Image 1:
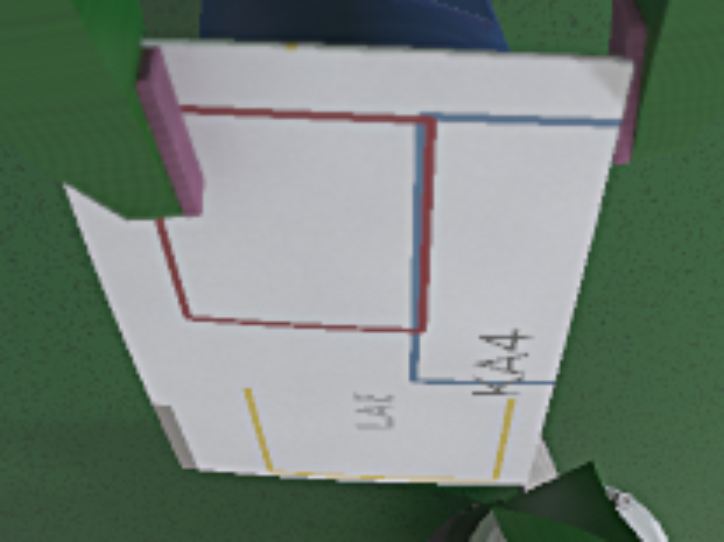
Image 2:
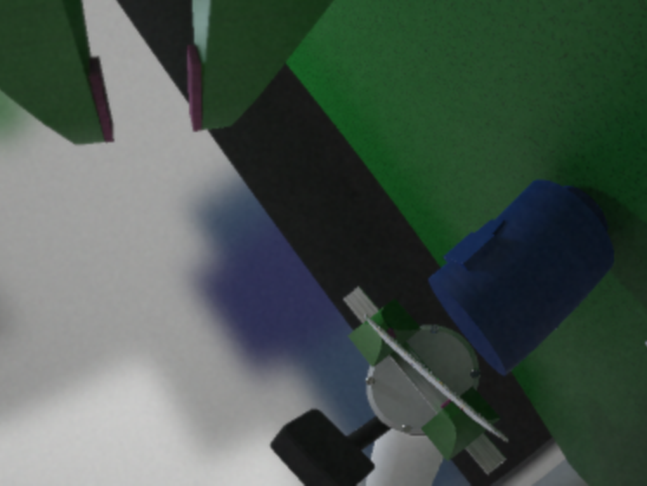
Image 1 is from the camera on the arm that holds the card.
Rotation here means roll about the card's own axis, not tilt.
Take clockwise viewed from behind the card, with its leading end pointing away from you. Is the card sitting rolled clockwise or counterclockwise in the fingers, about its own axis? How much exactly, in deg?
7 deg clockwise
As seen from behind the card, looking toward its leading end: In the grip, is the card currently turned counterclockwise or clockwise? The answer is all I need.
clockwise
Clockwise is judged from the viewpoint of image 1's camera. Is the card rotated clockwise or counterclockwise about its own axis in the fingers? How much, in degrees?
7 deg clockwise
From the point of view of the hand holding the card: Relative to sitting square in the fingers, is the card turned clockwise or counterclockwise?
clockwise
